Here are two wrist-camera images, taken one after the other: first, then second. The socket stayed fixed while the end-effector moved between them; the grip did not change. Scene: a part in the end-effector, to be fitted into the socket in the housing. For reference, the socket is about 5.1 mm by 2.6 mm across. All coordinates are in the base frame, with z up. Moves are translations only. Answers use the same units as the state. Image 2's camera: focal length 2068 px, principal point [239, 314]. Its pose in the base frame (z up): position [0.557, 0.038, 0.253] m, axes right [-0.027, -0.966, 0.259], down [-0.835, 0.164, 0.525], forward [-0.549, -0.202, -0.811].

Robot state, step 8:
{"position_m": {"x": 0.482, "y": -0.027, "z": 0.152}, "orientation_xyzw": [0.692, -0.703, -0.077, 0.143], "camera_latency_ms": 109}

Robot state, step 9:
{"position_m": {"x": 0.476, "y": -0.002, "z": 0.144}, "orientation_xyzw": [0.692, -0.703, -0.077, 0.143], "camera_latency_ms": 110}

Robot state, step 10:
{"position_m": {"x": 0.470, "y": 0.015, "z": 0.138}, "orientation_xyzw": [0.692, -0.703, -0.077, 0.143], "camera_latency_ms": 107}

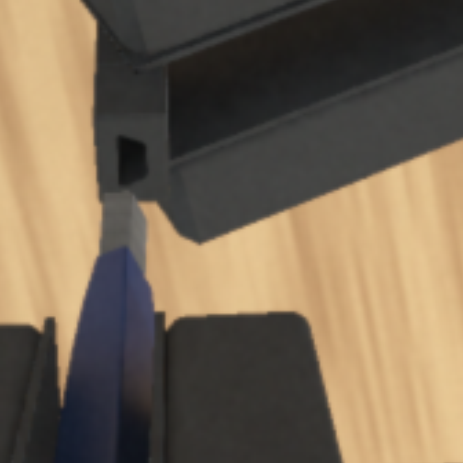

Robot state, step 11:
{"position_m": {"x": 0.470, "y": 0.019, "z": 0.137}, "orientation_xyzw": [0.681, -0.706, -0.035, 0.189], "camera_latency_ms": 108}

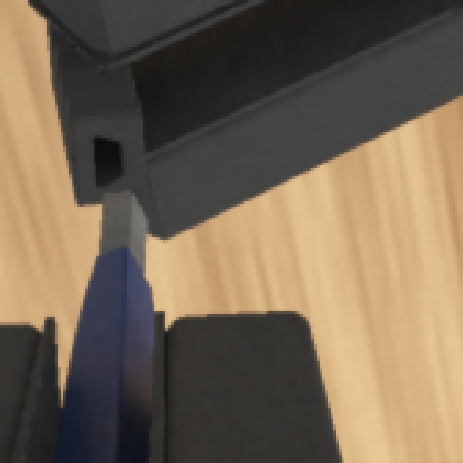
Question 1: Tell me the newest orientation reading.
[0.681, -0.706, -0.035, 0.189]

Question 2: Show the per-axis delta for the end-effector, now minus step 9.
{"x": -0.006, "y": 0.021, "z": -0.007}

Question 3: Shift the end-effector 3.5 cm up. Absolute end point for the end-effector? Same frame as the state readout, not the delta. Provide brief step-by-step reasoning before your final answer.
Now at {"x": 0.470, "y": 0.019, "z": 0.137}
Move by {"x": 0.000, "y": 0.000, "z": 0.035}
x: 0.470 + 0.000 = 0.470
y: 0.019 + 0.000 = 0.019
z: 0.137 + 0.035 = 0.172
So: {"x": 0.470, "y": 0.019, "z": 0.172}
